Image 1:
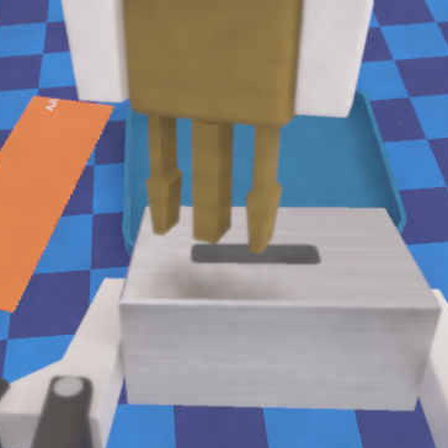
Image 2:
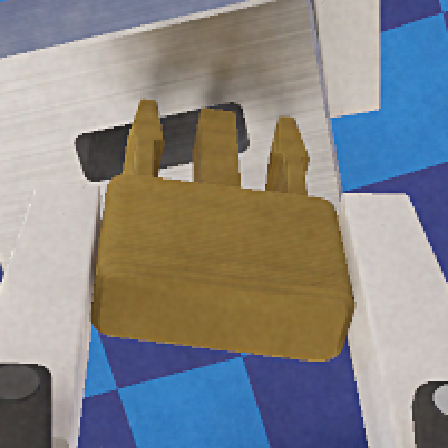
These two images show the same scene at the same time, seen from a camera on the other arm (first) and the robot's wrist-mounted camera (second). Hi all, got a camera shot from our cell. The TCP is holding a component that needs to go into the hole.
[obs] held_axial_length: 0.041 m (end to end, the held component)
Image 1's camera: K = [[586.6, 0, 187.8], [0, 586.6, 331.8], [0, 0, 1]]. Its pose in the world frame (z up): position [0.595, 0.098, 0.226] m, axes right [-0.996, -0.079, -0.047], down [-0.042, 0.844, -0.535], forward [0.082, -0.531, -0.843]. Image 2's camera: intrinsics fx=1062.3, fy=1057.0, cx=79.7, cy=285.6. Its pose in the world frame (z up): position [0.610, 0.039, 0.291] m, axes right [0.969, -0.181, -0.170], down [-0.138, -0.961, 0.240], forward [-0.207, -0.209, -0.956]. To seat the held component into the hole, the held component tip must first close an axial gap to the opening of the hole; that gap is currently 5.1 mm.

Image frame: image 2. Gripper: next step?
Twist the component 21° anticlockwise, as seen from its rear end. Move the component 7.3 mm to the left and 4.7 mm further from the camera. Then push it straight in.
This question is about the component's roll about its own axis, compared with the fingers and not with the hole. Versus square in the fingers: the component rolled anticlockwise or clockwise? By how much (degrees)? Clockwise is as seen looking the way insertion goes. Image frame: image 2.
6° clockwise
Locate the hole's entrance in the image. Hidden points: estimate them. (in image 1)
[254, 253]
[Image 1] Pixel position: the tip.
[212, 235]
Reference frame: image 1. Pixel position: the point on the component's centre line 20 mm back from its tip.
[213, 123]
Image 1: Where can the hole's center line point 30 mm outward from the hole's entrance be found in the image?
[264, 88]
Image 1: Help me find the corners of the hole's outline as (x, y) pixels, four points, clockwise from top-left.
[191, 243], [316, 244], [322, 264], [189, 263]
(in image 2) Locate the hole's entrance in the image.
[161, 143]
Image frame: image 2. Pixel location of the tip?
[213, 131]
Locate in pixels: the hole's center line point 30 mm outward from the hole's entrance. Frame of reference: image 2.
[155, 264]
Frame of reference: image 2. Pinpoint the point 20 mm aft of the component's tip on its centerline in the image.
[216, 210]
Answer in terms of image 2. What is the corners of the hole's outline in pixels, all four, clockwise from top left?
[71, 135], [240, 100], [251, 151], [86, 184]
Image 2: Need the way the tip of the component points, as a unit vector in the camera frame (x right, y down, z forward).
[0.08, -0.60, 0.80]
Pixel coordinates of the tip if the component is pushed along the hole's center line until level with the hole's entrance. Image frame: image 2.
[213, 113]
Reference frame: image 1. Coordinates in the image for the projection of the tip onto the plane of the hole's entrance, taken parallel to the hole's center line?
[211, 260]
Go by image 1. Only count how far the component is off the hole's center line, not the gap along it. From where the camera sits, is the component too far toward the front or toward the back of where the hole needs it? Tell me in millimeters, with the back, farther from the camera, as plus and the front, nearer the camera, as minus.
-3.2 mm
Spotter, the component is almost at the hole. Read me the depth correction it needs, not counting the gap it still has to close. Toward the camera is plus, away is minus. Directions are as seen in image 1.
-3.2 mm
